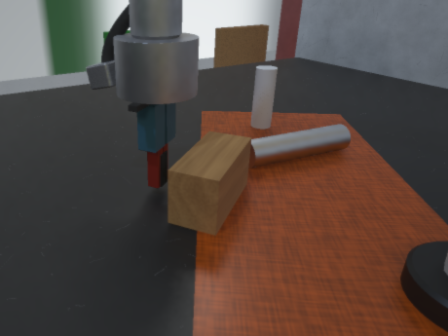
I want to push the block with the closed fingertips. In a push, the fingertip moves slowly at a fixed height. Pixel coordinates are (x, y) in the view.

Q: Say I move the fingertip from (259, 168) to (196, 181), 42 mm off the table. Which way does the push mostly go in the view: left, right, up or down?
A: left

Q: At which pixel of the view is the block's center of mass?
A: (212, 177)

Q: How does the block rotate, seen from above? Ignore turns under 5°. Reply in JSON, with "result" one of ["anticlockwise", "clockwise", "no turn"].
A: {"result": "clockwise"}
